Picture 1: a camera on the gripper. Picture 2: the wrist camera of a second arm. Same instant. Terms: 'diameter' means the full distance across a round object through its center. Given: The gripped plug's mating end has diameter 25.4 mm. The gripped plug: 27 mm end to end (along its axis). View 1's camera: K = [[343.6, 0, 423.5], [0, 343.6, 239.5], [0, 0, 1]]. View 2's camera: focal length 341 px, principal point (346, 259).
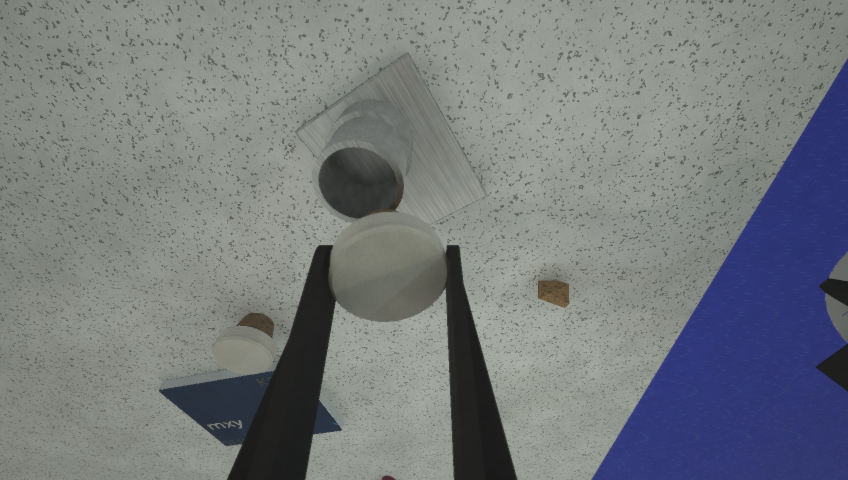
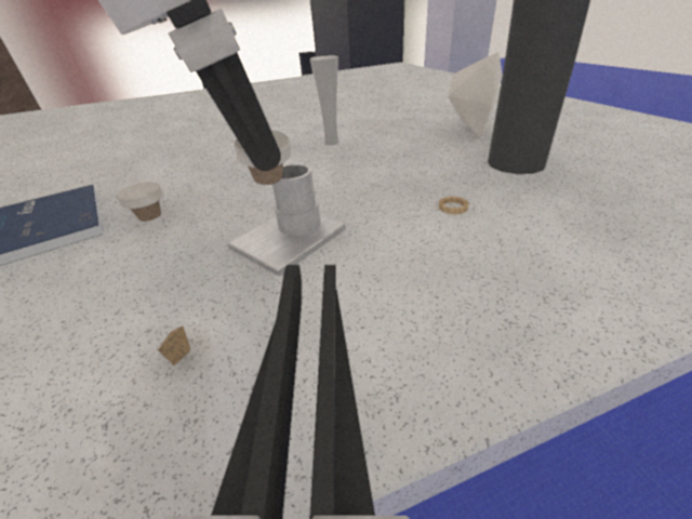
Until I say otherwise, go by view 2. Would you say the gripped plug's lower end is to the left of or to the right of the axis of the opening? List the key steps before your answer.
Leading end at (267, 177), opening at (290, 171)
Gap along the axis ≈ 2.0 mm
Pushed straight in, it lands at (268, 180)
Its miss has a component of 23.7 px left
Scale that way ≈ 1.41 px/mm
Offset = 23.7 / 1.41 = 16.8 mm
Answer: Left

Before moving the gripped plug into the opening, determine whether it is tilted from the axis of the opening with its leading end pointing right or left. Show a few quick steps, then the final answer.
Leading end at (267, 177)
10 mm back along its center line: (265, 164)
If it were straight, that would be at (264, 163)
The difference has a component of 0.9 px right
At about 1.49 px/mm, that's 0.9 / 1.49 = 0.6 mm
Its back end leans asin(0.6 / 10) = 3° that way, so its leading end points left
Answer: Left

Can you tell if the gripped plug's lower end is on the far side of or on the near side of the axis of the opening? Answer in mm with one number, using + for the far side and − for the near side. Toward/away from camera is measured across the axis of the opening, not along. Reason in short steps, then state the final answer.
View 2: leading end at (267, 177), opening at (290, 171)
View 1: leading end at (384, 233), opening at (358, 185)
Let g be the gap along the axis, d the offset away from view 2's camera, and s the offset to the right in view 2
s ≈ -16.9 mm
In view 2 it looks -1.8 mm out along the axis: 0.93 g + 0.36 d + 0.01 s = -1.8
In view 1 it looks 14.2 mm across the axis (right is positive): -0.95 d - 0.3 s = 14.2
Solving: g = 2.0 mm, d = -9.6 mm
Answer: -9.6

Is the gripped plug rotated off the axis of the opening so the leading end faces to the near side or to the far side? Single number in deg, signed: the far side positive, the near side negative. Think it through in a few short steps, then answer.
Leading end at (267, 177)
10 mm back along its center line: (265, 164)
If it were straight, that would be at (264, 163)
The difference has a component of 0.8 px to the near side
At about 0.52 px/mm, that's 0.8 / 0.52 = 1.5 mm
Its back end leans asin(1.5 / 10) = 9° that way, so its leading end points to the far side
Answer: 9
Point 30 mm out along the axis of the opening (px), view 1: (340, 235)
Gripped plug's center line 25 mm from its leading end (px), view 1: (390, 275)
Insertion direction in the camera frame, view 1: [0.00, -0.57, 0.82]
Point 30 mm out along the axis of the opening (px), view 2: (283, 129)
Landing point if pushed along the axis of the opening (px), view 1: (384, 230)

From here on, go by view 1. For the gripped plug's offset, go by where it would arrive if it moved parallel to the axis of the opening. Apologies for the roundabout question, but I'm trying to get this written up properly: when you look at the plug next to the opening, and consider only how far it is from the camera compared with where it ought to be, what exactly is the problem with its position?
It's too far from the camera

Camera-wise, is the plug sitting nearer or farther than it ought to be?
farther
